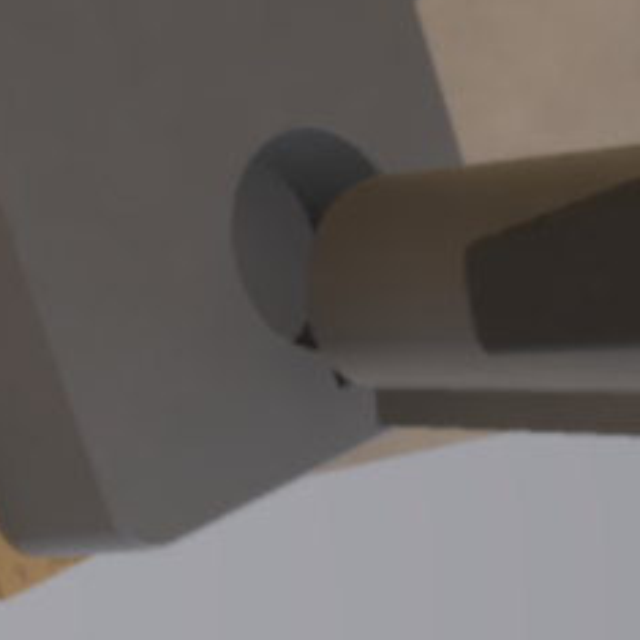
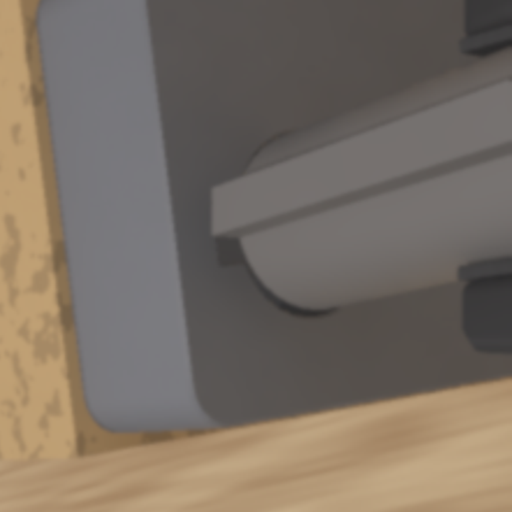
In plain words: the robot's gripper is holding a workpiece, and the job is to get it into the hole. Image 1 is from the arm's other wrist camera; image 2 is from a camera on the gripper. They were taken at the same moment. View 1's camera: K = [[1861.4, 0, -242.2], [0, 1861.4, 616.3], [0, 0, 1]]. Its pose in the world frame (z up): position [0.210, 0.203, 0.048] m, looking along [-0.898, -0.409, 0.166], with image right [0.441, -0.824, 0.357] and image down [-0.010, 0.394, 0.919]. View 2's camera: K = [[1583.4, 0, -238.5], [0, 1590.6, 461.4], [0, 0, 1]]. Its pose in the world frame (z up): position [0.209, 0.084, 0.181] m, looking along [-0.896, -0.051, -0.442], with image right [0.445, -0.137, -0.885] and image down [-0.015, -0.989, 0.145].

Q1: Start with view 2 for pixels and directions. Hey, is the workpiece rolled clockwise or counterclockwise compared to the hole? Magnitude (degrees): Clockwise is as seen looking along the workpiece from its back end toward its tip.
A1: Clockwise, 9.8°
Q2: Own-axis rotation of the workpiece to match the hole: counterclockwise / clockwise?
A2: Counterclockwise
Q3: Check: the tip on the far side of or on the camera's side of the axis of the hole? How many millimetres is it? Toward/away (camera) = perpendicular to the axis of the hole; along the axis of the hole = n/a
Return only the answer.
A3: Camera's side, 4.7 mm
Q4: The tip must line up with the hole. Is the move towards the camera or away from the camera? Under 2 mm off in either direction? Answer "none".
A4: Away
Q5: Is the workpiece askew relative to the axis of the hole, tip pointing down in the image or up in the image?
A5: Down
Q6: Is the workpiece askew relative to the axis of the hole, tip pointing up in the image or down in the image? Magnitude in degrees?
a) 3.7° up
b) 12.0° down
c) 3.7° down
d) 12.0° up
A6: c
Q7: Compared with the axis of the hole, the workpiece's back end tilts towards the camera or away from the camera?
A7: Towards
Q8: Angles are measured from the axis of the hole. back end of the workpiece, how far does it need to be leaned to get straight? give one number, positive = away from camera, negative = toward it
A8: +6.6°
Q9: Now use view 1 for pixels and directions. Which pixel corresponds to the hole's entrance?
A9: [320, 238]
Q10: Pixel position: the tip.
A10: [377, 283]
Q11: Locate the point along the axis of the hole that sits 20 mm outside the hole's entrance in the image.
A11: [518, 185]
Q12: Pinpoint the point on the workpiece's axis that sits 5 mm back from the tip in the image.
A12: [424, 281]
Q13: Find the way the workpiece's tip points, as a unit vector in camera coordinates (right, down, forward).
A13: [-0.43, -0.12, 0.89]
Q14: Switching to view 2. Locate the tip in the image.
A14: [305, 222]
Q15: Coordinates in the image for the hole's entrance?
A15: [307, 224]
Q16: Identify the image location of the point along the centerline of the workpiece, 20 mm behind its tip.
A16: [463, 174]
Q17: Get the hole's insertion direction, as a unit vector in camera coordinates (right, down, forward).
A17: [-0.44, 0.02, 0.90]
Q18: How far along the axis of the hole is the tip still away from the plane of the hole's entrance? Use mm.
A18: 4.3 mm
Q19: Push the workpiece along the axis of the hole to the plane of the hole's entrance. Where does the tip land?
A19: [272, 229]
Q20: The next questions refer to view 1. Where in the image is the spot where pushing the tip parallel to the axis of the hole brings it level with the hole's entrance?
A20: [338, 292]
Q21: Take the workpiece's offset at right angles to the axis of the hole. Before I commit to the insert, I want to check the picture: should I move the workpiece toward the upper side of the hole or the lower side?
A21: Move it toward the upper side in the picture.
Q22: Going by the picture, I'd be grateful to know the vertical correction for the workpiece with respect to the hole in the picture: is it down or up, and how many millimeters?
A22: Up, 4.6 mm
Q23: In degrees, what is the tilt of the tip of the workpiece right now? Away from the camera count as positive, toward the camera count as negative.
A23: +2.3°
